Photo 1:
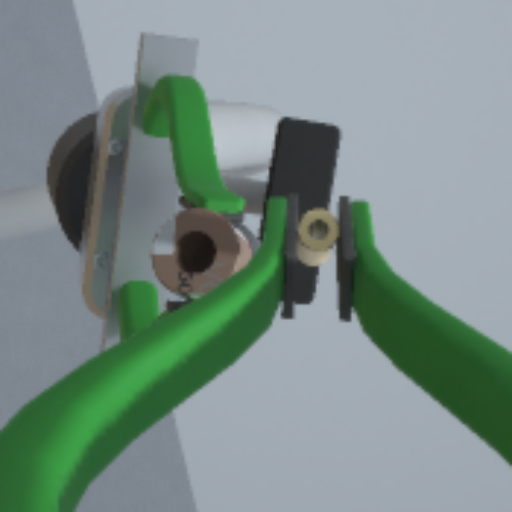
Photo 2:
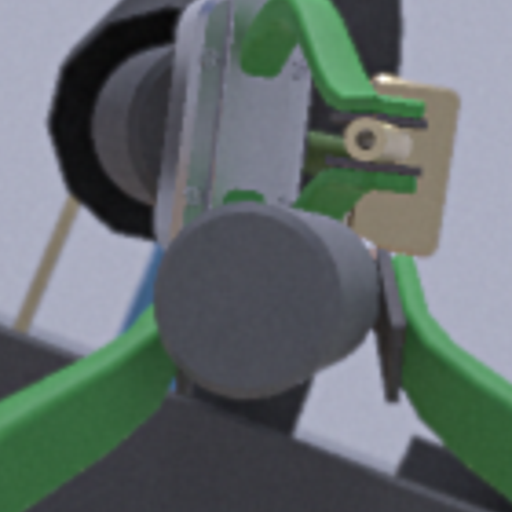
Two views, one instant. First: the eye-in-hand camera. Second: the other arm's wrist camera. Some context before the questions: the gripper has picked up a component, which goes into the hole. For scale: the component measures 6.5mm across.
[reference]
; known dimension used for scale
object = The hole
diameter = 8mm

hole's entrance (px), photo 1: (195, 252)
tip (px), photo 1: (313, 248)
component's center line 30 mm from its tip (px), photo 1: (318, 231)
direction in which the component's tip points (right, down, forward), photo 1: [-0.04, 0.28, 0.96]
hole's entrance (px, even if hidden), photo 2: (334, 287)
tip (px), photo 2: (365, 139)
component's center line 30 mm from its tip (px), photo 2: (392, 145)
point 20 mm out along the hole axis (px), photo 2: (354, 284)
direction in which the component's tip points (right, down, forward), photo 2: [-0.21, -0.06, -0.98]
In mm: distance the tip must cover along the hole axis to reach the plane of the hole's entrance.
Unclear at this size: about 0 to 16 mm. A closer look would settle it.
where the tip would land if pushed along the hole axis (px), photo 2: (362, 136)
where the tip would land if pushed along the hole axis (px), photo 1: (314, 249)
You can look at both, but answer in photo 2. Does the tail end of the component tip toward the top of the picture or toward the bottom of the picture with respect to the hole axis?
up
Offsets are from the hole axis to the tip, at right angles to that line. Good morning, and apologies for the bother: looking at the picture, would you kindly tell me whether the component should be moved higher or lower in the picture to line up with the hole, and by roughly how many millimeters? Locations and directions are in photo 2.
Lower, by 22.0 mm
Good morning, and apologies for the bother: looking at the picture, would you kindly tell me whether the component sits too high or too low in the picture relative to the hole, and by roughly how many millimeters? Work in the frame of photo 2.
Too high, by 22.0 mm
